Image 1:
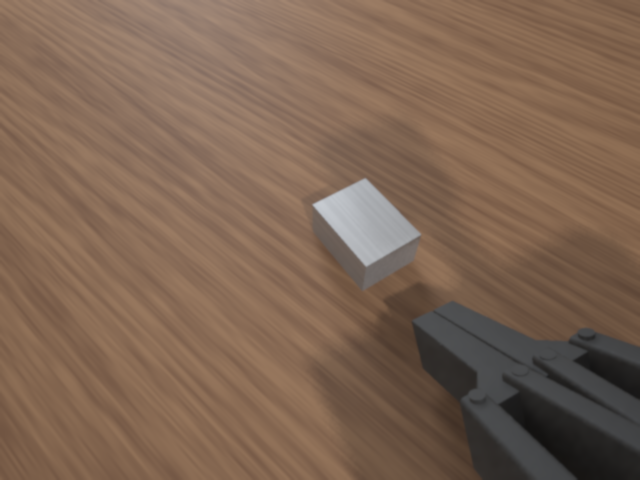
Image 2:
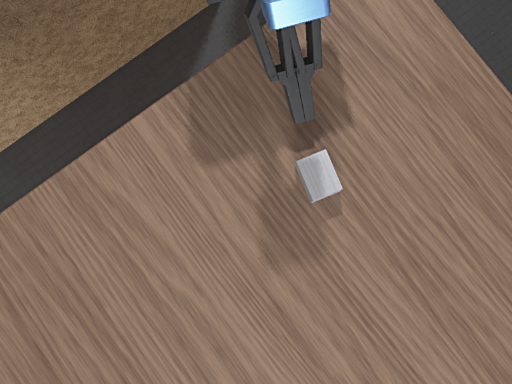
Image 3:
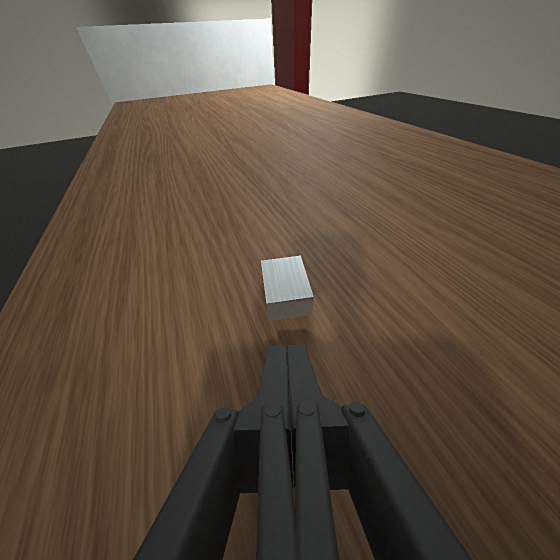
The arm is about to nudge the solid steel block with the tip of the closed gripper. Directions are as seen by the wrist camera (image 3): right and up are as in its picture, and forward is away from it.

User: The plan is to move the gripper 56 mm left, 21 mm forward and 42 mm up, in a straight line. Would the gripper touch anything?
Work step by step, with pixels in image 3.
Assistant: Path of the gripper's tip: [287, 365] to [195, 284]
Height above the table: 14 mm to 30 mm
Nothing is in the way.
Answer: No.

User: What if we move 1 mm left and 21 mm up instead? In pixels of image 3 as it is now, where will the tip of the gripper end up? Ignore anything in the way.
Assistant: [286, 325]

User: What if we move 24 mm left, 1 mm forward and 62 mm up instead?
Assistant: [242, 248]

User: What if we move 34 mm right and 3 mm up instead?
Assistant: [351, 358]

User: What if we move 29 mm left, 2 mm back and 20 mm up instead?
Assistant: [232, 327]
